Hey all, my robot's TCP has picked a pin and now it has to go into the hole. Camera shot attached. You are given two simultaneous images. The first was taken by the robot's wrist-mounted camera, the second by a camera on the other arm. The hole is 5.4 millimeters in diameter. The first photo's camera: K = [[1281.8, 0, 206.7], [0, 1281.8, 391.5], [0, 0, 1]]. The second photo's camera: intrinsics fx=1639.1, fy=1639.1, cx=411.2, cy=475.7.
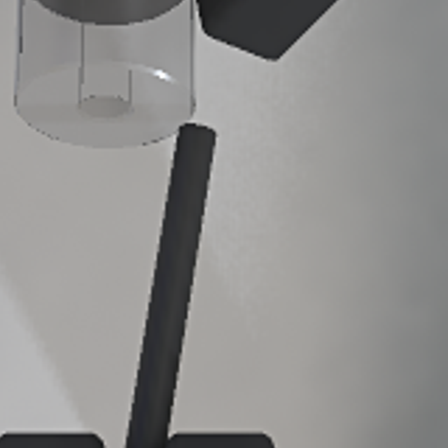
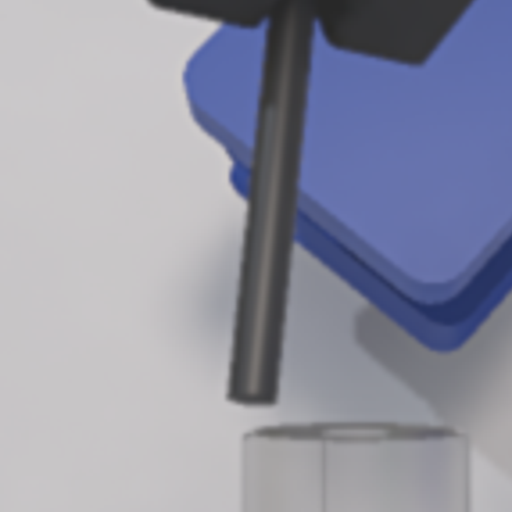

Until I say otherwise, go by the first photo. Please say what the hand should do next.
Swing the pin's tail end 9° to the right and 5° nearer to the camera, pivoting on its tip. Shift the pin 9.9 mm to the left. Then slide it straight in.
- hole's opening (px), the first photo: [105, 109]
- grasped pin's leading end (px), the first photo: [197, 131]
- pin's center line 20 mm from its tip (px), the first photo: [168, 310]
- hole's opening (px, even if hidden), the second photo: [356, 432]
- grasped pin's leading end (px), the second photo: [251, 400]
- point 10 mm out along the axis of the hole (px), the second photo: [356, 315]
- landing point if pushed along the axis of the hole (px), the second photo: [251, 427]
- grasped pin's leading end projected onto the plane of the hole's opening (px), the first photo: [197, 113]
